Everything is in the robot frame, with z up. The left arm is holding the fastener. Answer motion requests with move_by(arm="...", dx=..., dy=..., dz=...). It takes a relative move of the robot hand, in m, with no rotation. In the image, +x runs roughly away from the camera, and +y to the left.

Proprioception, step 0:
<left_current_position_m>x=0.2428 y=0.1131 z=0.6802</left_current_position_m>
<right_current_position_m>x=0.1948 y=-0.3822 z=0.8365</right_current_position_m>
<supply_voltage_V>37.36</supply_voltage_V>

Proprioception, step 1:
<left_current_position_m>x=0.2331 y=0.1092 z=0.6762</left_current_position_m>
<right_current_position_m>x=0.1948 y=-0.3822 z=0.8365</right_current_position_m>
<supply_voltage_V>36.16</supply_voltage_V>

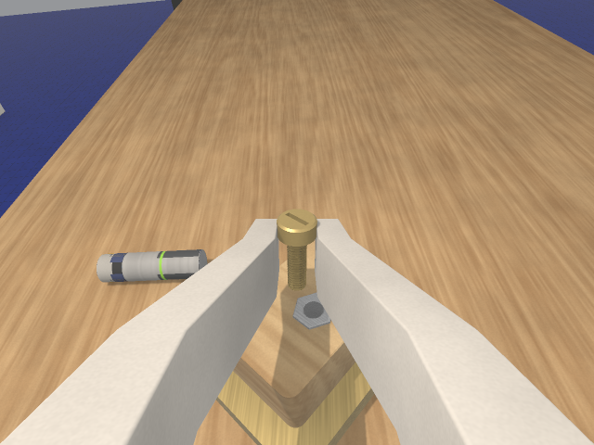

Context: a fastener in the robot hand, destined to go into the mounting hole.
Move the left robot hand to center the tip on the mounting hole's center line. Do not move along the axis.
move_by(arm="left", dx=-0.0037, dy=-0.0065, dz=0.0000)
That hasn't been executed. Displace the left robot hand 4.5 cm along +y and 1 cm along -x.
move_by(arm="left", dx=-0.0100, dy=0.0450, dz=0.0000)
